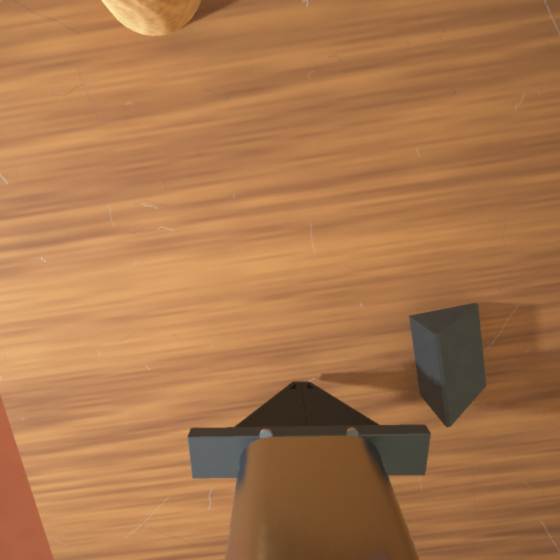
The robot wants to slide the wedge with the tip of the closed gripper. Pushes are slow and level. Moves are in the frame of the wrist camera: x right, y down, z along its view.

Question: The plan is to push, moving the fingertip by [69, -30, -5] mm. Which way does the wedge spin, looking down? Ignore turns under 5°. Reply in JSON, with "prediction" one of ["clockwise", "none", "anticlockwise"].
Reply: {"prediction": "clockwise"}

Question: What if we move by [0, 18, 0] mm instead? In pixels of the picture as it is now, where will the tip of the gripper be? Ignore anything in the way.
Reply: [301, 418]

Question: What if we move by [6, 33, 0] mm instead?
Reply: [312, 444]
